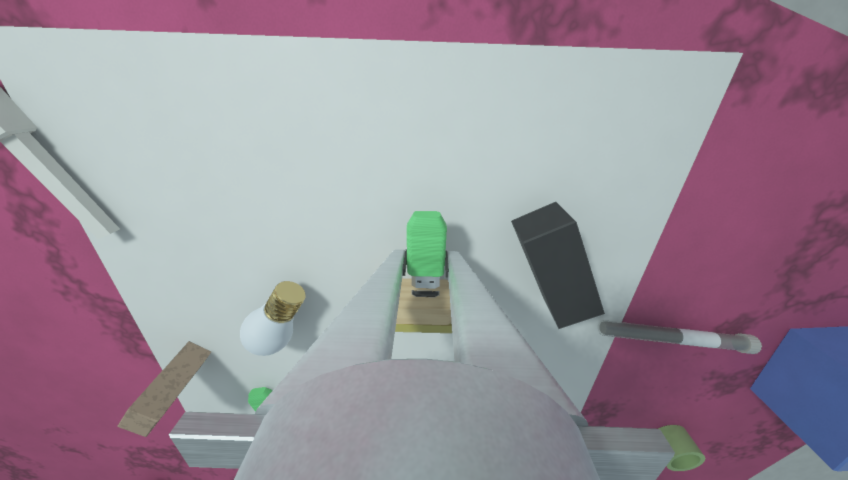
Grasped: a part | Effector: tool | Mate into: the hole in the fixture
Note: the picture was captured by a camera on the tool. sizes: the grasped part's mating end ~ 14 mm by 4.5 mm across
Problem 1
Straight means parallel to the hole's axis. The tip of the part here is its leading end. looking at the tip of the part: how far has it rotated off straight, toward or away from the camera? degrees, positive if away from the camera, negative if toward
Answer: +2°
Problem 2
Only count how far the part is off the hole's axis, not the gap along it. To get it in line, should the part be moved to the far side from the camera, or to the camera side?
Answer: To the far side from the camera, 6.1 mm.
